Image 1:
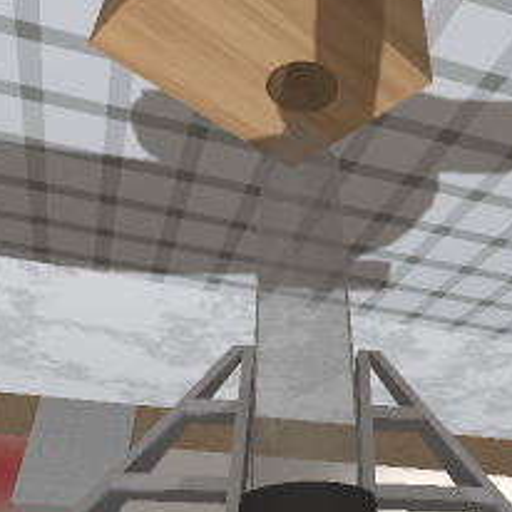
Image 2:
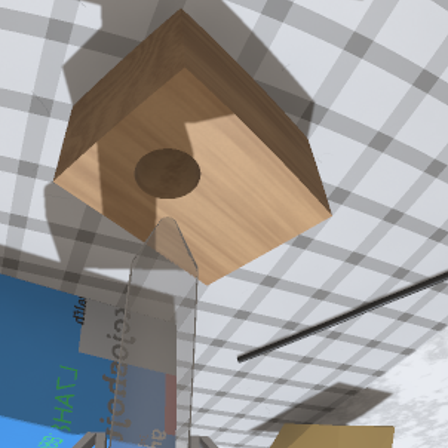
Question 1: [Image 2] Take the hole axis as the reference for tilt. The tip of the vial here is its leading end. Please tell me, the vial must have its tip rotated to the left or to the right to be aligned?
To the left.
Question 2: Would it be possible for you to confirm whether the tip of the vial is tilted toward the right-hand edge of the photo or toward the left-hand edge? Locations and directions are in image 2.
It is tilted toward the right-hand edge.
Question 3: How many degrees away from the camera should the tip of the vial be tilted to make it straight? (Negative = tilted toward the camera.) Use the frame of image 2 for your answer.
6°
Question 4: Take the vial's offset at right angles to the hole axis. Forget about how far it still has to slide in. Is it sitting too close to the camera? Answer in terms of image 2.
No
